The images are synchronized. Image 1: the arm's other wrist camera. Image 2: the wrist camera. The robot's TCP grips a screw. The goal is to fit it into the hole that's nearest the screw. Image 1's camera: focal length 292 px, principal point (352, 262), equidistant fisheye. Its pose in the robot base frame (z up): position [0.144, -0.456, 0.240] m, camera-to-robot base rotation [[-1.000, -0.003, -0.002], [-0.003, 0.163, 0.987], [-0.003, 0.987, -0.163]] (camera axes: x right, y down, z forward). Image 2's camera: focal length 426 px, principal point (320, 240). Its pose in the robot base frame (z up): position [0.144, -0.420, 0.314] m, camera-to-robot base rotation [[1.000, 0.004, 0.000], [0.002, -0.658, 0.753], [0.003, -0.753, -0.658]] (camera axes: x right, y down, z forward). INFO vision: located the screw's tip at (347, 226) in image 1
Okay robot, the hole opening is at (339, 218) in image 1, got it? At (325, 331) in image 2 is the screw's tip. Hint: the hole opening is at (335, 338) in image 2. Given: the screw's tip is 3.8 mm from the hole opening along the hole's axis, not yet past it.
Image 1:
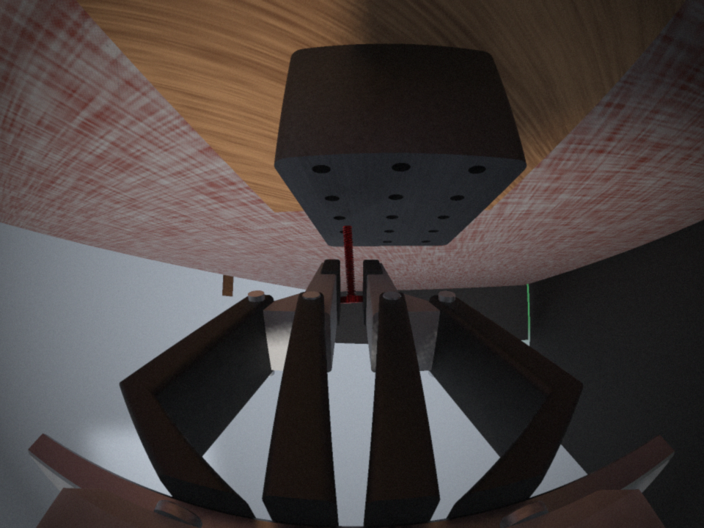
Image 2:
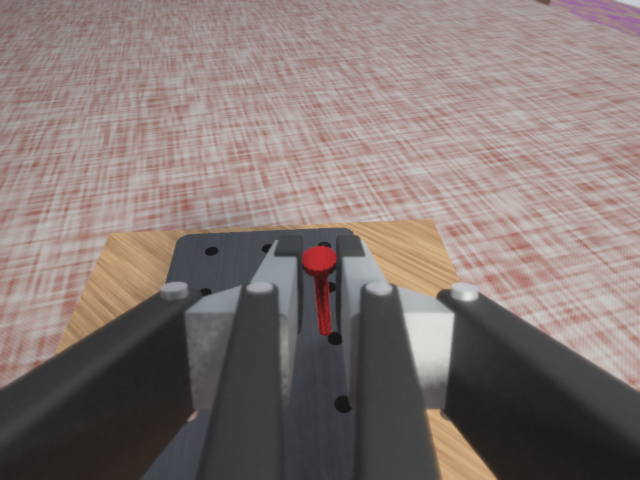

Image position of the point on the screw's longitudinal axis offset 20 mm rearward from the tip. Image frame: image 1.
(350, 274)
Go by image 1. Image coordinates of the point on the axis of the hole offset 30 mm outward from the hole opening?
(338, 289)
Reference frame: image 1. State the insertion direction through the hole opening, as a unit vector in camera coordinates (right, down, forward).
[0.00, -0.99, 0.16]
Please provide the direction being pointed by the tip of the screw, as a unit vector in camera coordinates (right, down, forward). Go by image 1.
[-0.06, -0.99, 0.16]
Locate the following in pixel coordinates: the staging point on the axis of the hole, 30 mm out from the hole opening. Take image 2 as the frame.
(338, 272)
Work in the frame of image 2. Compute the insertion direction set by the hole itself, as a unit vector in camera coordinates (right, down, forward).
[0.00, 0.75, 0.66]
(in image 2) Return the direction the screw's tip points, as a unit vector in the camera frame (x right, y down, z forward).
[0.06, 0.75, 0.65]
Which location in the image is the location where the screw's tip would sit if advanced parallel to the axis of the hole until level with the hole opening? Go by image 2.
(325, 338)
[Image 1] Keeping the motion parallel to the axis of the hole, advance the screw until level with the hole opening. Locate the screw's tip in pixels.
(347, 218)
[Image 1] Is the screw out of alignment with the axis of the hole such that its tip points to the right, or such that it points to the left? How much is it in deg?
left, 4°
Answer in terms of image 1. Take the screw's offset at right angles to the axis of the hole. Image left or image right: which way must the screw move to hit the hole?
Image left
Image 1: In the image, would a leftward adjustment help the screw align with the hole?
Yes
